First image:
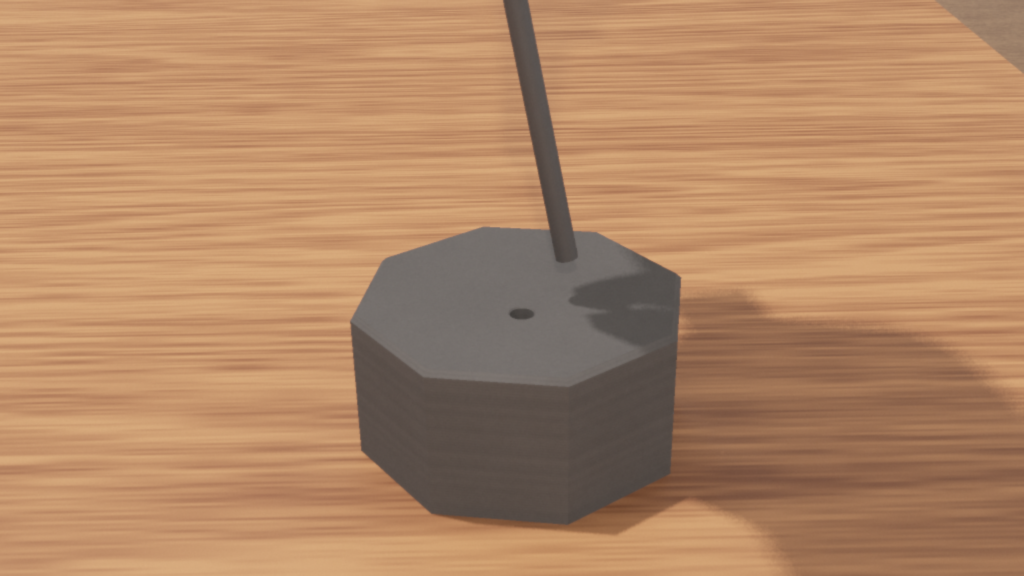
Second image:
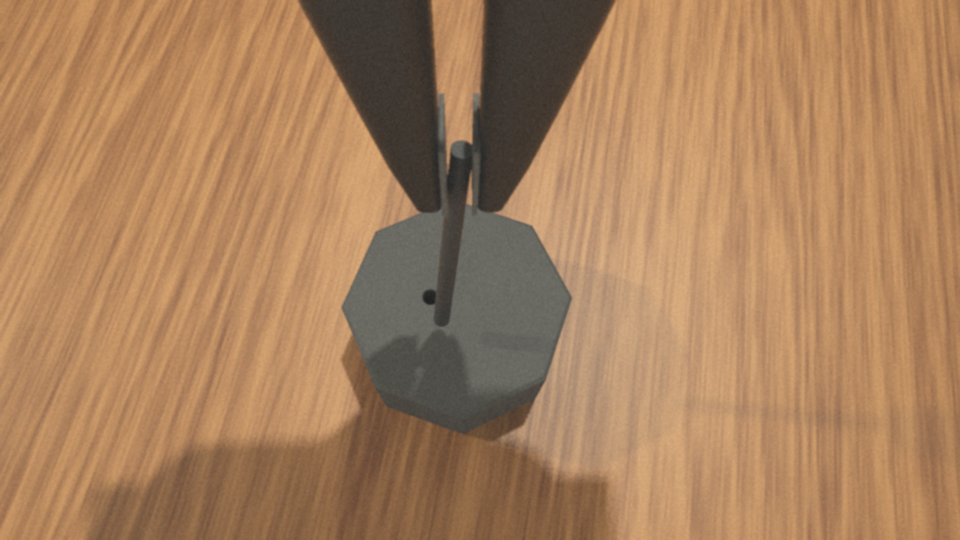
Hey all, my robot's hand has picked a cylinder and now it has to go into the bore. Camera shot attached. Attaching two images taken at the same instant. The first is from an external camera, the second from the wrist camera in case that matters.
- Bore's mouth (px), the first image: (521,312)
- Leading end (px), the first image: (566,257)
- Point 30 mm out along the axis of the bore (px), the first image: (520,152)
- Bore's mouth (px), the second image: (430,297)
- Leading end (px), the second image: (441,319)
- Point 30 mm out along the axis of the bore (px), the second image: (424,253)
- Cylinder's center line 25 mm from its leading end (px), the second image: (447,267)
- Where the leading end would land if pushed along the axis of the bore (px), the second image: (442,329)
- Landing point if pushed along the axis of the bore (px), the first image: (566,298)
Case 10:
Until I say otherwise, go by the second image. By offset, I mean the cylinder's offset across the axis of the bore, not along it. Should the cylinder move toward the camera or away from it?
away
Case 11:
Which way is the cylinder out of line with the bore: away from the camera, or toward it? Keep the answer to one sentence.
It is out of line toward the camera.
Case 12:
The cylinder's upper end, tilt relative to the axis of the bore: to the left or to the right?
Right
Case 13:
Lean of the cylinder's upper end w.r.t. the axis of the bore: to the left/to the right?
Right
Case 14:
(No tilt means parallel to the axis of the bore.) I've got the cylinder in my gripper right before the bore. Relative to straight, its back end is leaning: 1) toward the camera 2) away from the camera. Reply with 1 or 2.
2
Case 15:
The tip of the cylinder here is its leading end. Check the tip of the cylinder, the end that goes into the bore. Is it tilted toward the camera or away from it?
Toward the camera
